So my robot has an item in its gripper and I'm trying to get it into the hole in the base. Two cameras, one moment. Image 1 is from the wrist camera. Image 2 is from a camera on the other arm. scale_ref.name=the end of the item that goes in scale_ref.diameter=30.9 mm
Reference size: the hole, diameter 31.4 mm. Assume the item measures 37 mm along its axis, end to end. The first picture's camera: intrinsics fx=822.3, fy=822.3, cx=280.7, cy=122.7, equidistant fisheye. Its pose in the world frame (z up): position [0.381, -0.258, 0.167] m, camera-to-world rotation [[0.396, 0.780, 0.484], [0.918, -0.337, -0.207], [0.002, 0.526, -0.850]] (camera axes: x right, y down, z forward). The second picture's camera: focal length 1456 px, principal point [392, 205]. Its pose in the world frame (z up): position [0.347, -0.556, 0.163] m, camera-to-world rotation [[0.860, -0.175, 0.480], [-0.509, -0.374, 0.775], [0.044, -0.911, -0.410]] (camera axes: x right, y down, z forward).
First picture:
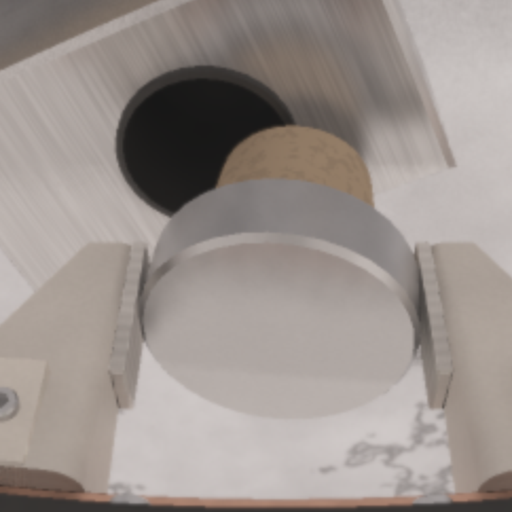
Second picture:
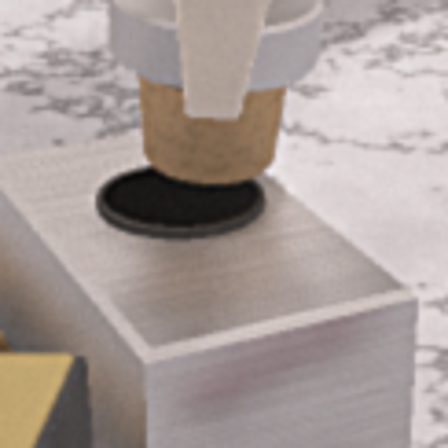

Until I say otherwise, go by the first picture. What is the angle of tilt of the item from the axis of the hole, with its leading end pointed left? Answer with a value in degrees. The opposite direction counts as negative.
-5
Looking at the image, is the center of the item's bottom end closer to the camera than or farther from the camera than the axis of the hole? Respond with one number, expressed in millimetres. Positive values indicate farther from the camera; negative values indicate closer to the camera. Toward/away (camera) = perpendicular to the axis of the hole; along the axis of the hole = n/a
5.0
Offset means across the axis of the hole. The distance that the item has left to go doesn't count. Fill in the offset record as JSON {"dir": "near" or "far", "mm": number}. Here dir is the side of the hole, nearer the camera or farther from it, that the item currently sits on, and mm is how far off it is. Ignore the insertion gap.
{"dir": "far", "mm": 5.0}
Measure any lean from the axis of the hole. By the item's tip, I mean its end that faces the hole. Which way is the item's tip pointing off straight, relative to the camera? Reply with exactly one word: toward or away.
toward
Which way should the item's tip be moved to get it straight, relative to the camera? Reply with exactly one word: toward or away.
away
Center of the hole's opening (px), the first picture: [206, 153]
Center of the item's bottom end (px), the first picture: [296, 188]
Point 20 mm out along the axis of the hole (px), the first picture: [197, 221]
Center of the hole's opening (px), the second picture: [181, 194]
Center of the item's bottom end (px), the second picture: [209, 151]
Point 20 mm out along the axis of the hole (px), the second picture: [179, 102]
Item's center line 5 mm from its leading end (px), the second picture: [210, 130]
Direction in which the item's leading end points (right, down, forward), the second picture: [-0.11, 0.87, 0.49]
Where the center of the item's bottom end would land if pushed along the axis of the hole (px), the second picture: [209, 163]
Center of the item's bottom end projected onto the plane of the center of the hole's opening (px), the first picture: [296, 179]
